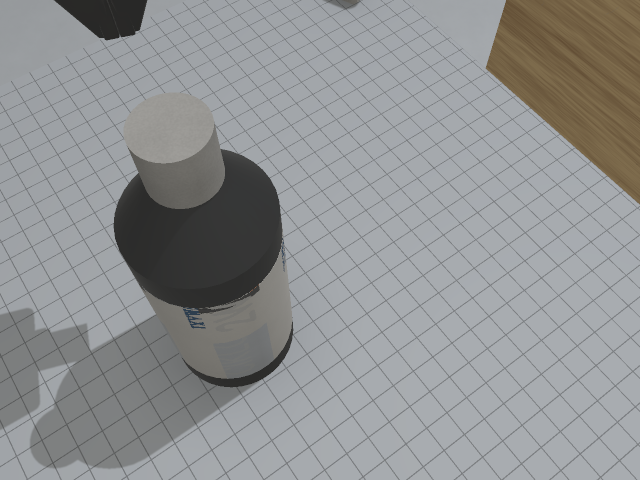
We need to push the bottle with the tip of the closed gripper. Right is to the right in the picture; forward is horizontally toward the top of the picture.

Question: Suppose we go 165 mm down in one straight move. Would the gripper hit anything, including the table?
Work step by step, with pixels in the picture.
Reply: Path of the gripper's tip: (119, 30) to (198, 252)
Height above the table: 167 mm to 2 mm
After 100 mm, the body of the gripper hits the bottle at (177, 150).
Answer: Yes
